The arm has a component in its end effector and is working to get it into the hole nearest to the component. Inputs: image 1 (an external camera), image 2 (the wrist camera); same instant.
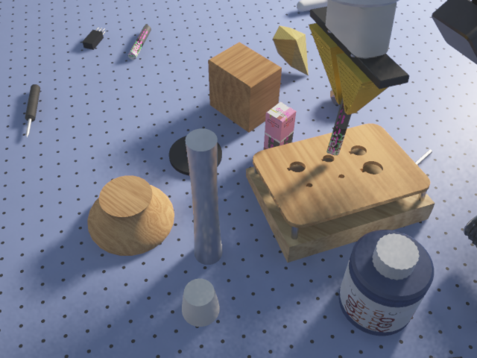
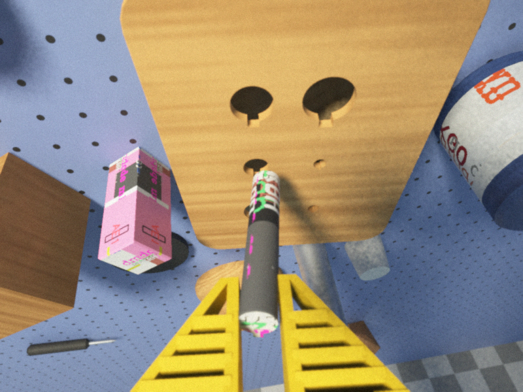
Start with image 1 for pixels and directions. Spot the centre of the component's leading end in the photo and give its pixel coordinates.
(333, 152)

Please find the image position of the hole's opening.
(328, 158)

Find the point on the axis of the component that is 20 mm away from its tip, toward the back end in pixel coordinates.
(340, 129)

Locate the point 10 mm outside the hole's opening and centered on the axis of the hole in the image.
(329, 148)

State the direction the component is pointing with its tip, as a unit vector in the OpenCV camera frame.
[-0.16, 0.82, 0.55]

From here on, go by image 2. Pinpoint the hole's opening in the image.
(256, 167)

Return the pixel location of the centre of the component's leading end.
(266, 181)

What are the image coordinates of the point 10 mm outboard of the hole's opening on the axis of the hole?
(257, 190)

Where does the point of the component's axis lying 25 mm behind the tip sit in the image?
(262, 237)

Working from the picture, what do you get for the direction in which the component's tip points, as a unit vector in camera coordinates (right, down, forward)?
[0.05, -0.64, 0.77]

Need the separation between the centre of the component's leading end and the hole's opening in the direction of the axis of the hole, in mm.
8.0

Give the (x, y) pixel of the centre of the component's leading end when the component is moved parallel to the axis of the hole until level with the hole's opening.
(265, 163)

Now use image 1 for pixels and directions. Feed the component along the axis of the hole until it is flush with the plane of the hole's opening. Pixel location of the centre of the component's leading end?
(332, 160)

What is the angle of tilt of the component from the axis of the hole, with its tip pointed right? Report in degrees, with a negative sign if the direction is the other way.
-9

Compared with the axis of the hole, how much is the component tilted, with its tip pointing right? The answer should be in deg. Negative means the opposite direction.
-9

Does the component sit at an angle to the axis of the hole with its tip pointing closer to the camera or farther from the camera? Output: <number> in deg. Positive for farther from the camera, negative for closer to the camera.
-11

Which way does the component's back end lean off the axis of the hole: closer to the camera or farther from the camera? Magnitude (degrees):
11 degrees farther

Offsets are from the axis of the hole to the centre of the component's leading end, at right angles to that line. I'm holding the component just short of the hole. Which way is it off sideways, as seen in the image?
Right.

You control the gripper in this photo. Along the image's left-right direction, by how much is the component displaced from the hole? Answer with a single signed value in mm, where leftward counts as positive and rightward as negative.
-3.3 mm

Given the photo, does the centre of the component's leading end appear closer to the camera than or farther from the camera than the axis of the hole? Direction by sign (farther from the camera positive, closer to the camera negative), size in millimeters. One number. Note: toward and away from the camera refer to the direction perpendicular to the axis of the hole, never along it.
-1.5

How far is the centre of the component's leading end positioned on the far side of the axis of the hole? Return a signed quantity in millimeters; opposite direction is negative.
-1.5

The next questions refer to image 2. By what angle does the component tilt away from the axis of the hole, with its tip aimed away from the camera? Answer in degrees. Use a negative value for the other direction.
14
